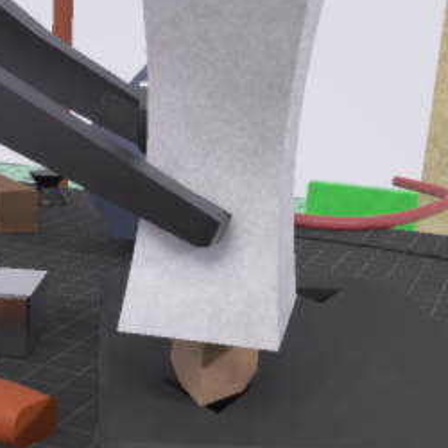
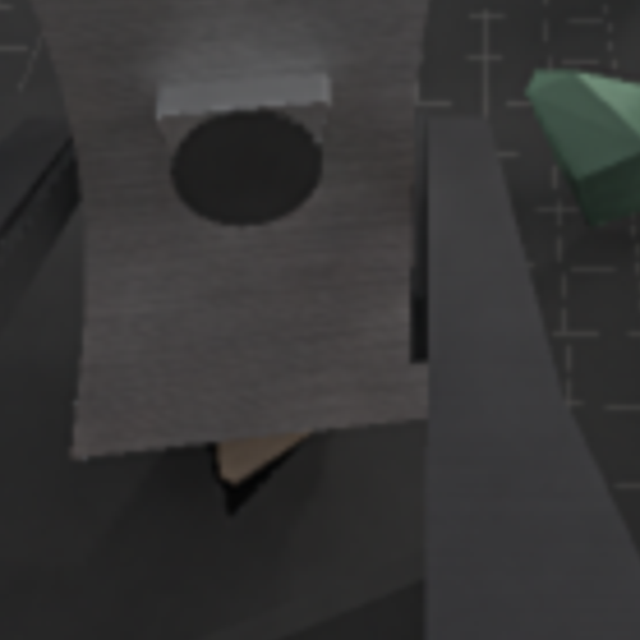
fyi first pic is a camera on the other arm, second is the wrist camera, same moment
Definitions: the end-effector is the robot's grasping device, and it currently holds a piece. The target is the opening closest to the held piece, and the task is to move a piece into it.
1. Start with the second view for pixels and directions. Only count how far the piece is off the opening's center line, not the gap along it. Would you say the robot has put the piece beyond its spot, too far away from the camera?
No

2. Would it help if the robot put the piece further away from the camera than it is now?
Yes

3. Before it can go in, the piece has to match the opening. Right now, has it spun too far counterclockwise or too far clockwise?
clockwise

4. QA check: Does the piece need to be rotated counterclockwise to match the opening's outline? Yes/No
Yes

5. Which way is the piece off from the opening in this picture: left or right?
right

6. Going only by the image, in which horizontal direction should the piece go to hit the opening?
Leftward

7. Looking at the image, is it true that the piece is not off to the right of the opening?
No
